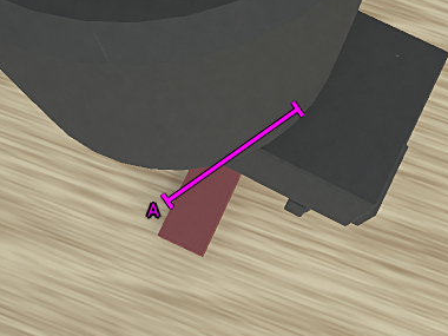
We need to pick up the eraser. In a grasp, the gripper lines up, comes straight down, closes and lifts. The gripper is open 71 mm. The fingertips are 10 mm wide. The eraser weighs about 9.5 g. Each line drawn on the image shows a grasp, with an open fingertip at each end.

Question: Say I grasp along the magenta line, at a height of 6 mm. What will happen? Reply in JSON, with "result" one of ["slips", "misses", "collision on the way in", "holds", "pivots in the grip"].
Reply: {"result": "collision on the way in"}
